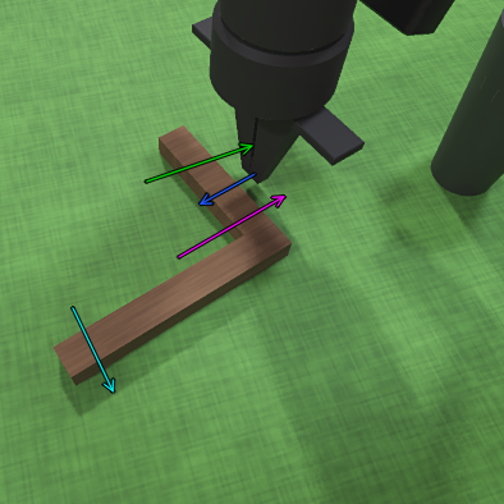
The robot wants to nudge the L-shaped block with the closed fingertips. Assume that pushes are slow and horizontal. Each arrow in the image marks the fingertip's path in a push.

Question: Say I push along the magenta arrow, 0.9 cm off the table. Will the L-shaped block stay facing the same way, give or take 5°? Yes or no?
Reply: Yes
